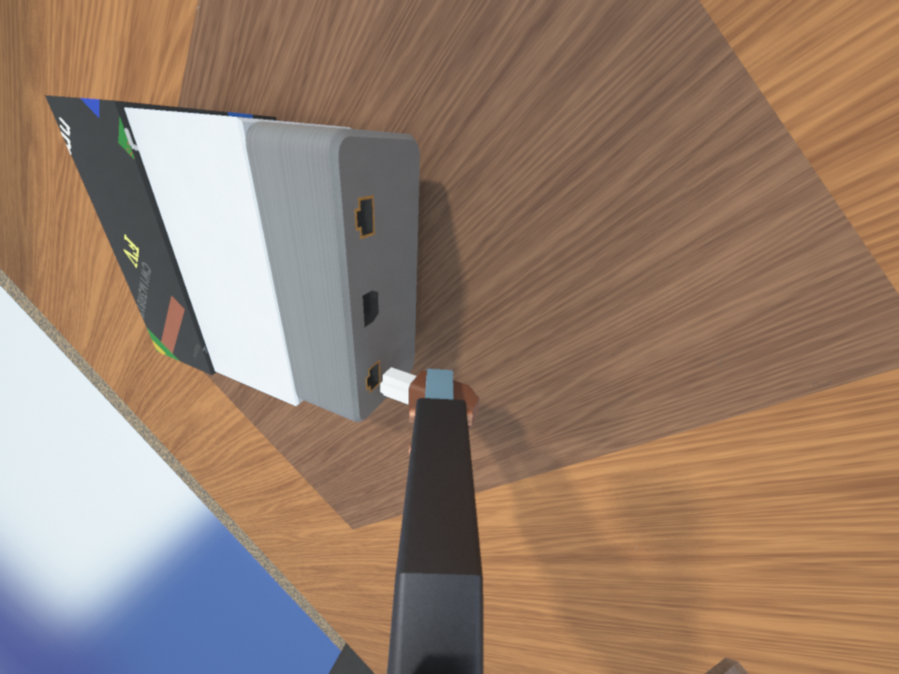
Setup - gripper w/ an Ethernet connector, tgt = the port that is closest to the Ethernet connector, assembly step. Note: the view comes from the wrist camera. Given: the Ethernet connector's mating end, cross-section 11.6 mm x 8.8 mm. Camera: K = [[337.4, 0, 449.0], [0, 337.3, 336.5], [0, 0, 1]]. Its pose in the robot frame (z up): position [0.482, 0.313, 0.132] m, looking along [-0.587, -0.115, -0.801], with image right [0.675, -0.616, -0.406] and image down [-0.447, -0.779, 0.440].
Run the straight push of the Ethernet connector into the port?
Yes. It's lined up and straight, so guide it straight in.

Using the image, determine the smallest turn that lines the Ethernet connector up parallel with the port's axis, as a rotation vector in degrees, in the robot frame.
[0, 0, 0]

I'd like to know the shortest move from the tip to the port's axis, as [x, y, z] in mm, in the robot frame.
[0.0, 0.0, 0.0]

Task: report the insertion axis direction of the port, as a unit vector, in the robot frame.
[-0.68, 0.73, 0.00]

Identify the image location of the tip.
(387, 381)

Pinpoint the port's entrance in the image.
(374, 376)

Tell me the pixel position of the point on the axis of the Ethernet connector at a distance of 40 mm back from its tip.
(467, 409)

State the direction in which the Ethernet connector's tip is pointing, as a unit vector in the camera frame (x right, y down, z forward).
[-0.91, -0.27, 0.31]

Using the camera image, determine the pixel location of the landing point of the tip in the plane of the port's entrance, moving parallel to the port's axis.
(374, 376)

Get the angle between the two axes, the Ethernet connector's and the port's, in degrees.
0°
